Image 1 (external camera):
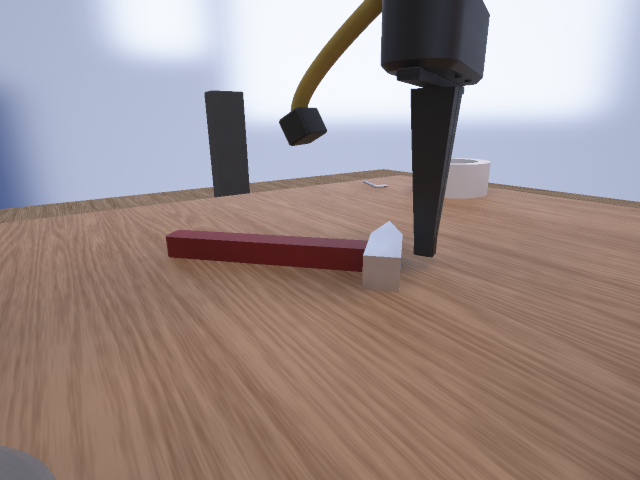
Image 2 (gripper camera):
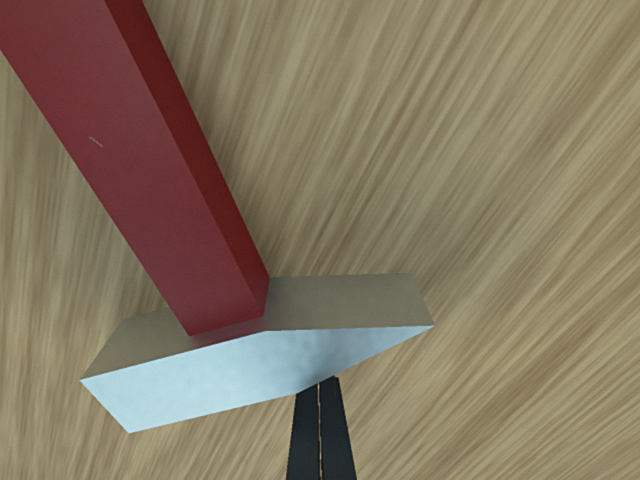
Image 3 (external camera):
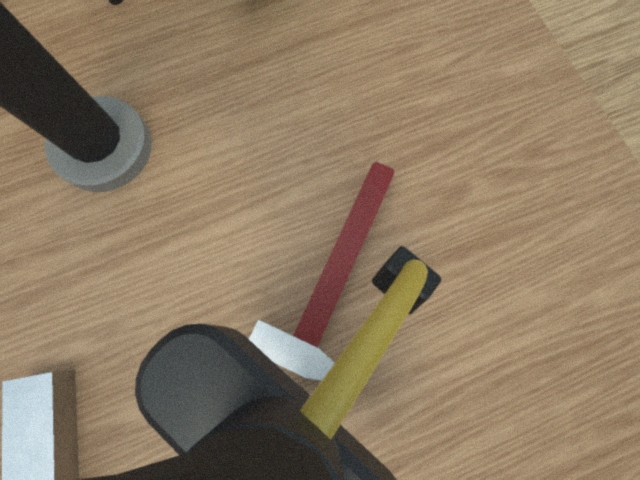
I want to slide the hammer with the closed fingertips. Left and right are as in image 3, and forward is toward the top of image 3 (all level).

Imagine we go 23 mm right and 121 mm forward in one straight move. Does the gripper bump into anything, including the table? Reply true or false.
true
